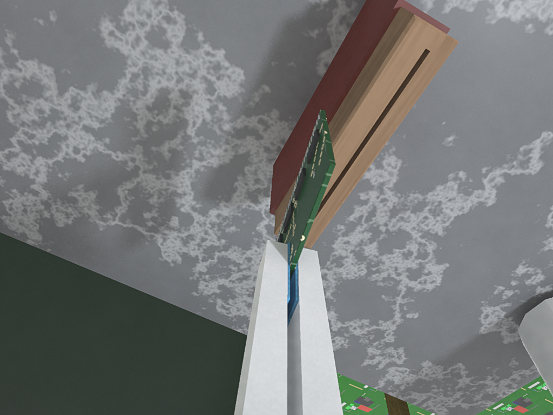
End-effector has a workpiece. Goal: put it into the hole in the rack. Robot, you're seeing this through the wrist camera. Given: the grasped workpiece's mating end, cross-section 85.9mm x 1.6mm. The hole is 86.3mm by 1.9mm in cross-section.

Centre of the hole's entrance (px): [358, 150]
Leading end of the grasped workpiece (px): [286, 214]
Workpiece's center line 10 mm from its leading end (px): [286, 229]
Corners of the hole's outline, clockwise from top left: [422, 53], [427, 55], [309, 225], [306, 224]
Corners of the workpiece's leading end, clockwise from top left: [318, 114], [322, 116], [263, 288], [259, 288]
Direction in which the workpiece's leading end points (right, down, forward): [0.03, -0.55, 0.83]
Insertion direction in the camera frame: [0.03, -0.55, 0.83]
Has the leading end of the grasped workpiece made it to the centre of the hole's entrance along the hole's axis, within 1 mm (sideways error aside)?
No
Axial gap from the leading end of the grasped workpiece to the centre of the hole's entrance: 2.00 cm
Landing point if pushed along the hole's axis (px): [287, 187]
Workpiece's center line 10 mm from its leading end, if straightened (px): [286, 229]
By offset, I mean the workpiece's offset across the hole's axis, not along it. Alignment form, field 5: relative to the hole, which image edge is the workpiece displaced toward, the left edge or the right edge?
Left edge
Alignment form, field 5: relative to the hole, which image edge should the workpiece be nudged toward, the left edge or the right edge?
Right edge
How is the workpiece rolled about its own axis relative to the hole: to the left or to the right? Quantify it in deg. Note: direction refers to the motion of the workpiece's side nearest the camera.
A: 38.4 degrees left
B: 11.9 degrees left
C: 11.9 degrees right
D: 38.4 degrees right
B
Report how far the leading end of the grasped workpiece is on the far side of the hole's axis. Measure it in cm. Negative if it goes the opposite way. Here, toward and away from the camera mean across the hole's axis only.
+1.23
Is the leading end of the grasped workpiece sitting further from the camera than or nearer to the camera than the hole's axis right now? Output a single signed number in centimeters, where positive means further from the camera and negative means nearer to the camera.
+1.23
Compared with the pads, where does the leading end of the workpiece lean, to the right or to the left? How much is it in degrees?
0.0 degrees
